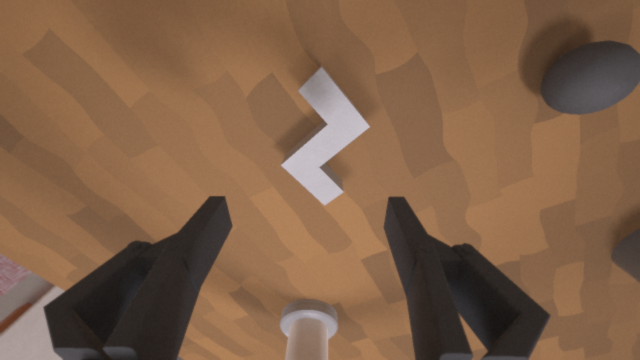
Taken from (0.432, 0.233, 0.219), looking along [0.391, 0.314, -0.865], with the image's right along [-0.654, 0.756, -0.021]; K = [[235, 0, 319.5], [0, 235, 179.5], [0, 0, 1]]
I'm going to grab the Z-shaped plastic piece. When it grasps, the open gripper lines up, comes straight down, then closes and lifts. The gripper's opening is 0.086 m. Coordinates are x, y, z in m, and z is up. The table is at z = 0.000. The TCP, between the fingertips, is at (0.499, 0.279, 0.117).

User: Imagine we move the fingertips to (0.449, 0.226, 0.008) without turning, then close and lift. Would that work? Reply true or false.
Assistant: false

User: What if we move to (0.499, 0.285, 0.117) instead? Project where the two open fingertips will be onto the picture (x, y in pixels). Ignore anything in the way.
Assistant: (239, 218) and (393, 219)

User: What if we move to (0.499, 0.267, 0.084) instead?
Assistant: (230, 173) and (362, 173)
